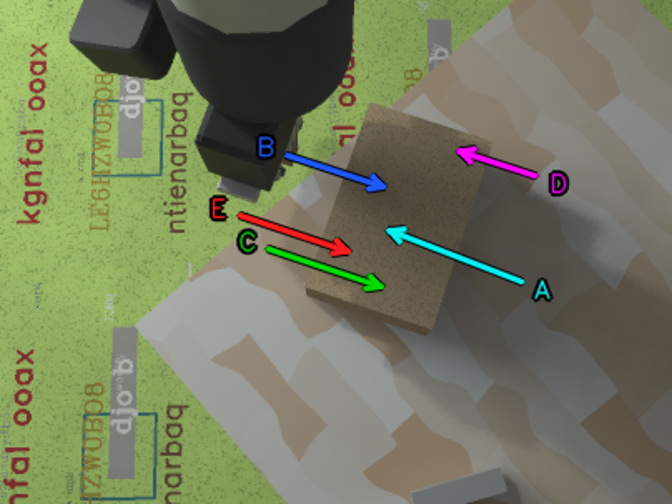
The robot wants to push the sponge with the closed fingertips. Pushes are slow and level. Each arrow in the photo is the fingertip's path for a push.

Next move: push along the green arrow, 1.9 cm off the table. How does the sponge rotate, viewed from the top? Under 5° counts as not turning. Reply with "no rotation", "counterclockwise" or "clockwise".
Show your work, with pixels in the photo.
The push goes from (268, 248) to (380, 286).
In the photo, it goes mostly right.
The center of mass is at (398, 220).
The push's line passes below the center of mass.
Pushing right, below the center of mass, turns it counterclockwise.
Answer: counterclockwise
